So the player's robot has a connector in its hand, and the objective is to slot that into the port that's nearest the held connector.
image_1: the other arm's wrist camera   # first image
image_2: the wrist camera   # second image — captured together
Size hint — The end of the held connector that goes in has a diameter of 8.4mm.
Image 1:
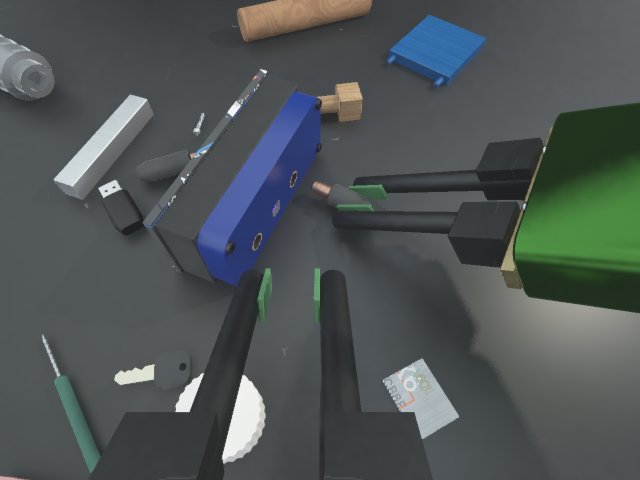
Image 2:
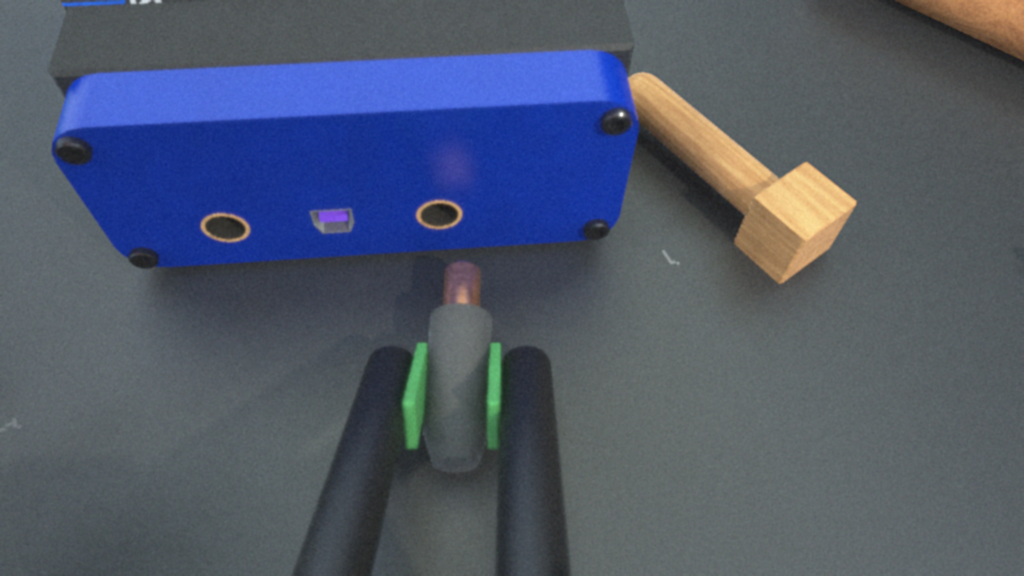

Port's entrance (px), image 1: (293, 179)
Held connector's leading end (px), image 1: (312, 185)
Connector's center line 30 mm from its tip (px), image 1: (354, 203)
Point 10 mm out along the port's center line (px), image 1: (308, 184)
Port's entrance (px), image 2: (439, 214)
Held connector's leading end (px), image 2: (462, 267)
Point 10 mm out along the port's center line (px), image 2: (441, 249)
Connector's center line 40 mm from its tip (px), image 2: (456, 426)
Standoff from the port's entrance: 11.1 mm
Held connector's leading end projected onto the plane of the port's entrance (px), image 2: (460, 229)
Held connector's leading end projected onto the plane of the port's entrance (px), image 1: (297, 180)
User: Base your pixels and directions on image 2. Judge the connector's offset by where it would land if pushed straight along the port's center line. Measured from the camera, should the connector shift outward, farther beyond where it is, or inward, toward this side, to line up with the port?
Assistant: Inward
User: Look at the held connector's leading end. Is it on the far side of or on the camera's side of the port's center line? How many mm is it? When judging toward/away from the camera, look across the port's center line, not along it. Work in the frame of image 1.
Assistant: Far side, 7.9 mm
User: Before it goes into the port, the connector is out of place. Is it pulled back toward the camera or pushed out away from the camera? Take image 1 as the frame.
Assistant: Pushed out
